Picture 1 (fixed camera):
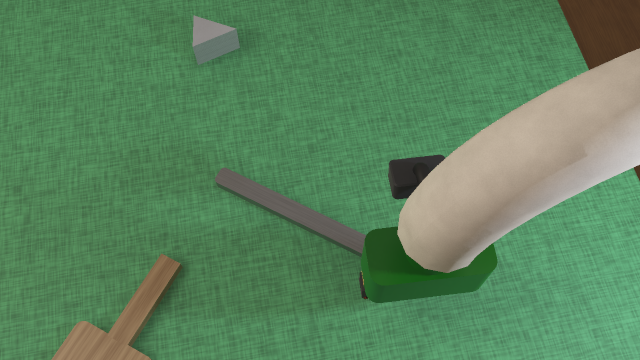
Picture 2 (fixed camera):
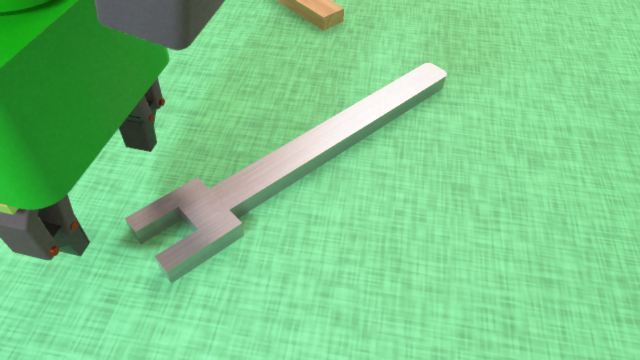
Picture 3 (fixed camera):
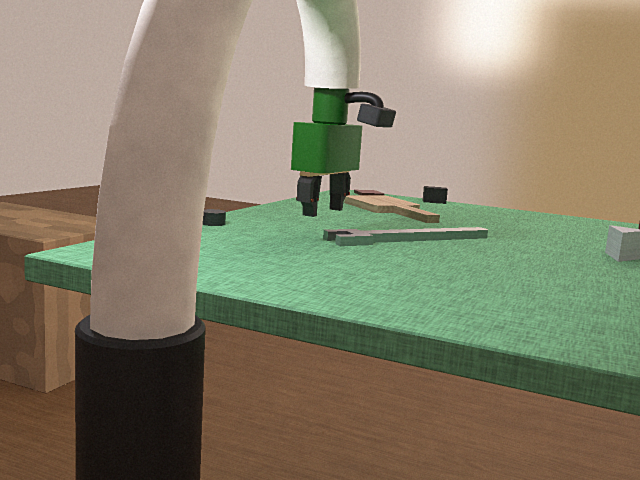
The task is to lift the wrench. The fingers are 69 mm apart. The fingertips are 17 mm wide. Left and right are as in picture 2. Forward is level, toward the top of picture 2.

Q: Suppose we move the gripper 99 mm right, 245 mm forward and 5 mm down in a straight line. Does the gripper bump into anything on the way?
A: No
